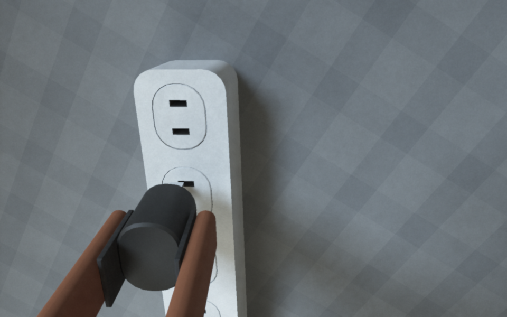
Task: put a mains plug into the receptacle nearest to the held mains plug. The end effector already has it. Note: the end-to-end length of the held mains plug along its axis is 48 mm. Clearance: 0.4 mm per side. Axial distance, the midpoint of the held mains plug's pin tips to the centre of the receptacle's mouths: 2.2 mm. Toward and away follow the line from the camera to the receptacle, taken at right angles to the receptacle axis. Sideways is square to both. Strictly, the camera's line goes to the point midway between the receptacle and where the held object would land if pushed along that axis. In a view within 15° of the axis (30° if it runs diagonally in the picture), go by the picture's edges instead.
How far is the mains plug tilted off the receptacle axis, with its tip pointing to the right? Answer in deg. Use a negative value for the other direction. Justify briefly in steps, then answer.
Tip at [178, 195]
30 mm back along its center line: [162, 231]
If it were straight, that would be at [154, 230]
The difference has a component of 6.8 px to the right
At about 2.55 px/mm, that's 6.8 / 2.55 = 2.7 mm
Its rear end leans asin(2.7 / 30) = 5° that way, so its tip points to the left
Answer: -5
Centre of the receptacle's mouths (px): [187, 195]
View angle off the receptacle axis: 32 degrees
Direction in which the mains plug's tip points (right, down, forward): [0.02, -0.38, 0.93]
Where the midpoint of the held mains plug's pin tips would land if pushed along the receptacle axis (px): [179, 193]
